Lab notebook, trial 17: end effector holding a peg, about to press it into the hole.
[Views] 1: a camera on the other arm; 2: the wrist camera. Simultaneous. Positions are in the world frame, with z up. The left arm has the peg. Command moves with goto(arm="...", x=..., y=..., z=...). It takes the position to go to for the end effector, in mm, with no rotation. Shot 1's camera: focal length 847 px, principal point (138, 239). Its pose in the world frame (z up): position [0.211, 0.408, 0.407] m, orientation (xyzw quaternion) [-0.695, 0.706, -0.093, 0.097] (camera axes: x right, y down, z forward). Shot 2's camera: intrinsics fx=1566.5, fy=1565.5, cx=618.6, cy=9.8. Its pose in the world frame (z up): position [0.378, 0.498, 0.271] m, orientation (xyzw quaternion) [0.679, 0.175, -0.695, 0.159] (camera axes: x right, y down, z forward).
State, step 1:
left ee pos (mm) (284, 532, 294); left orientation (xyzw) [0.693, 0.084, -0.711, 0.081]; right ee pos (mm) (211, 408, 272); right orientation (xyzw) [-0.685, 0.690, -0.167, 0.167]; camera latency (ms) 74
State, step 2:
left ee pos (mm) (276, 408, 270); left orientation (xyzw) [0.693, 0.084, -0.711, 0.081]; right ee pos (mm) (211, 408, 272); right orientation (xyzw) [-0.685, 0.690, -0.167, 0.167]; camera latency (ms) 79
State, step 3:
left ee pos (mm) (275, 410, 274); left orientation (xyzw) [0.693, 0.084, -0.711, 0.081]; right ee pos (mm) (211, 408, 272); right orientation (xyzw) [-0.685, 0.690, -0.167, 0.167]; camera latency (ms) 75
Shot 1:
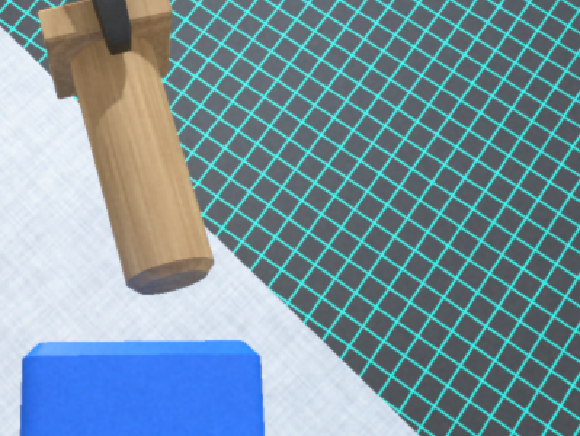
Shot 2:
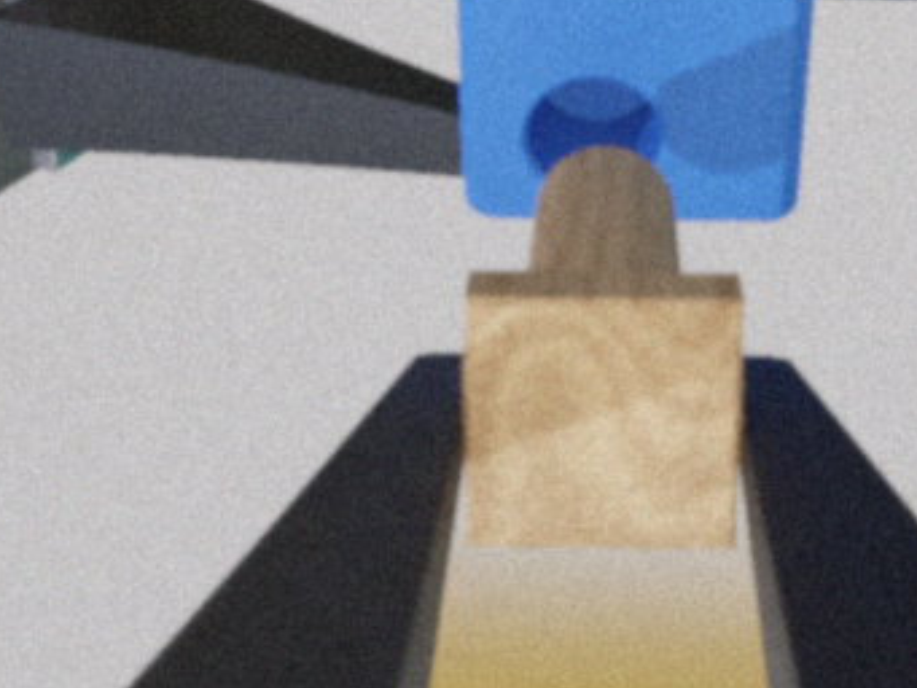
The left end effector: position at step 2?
(276, 408, 270)

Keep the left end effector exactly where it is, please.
goto(arm="left", x=275, y=410, z=274)
